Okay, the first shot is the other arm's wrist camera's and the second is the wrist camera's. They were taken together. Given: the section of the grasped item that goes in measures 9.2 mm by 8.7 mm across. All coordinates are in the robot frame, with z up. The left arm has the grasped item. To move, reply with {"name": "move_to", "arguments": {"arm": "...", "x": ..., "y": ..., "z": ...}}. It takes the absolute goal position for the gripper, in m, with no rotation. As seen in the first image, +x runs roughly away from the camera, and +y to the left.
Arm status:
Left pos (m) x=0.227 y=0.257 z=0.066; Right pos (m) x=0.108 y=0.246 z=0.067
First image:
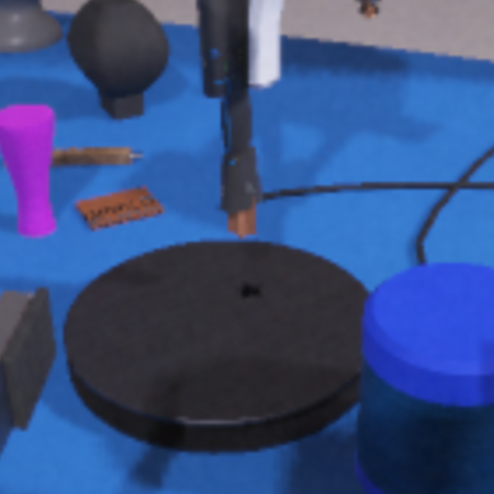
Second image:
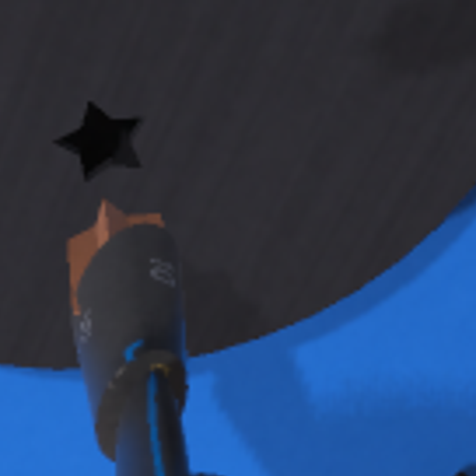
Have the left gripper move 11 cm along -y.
{"name": "move_to", "arguments": {"arm": "left", "x": 0.227, "y": 0.147, "z": 0.066}}
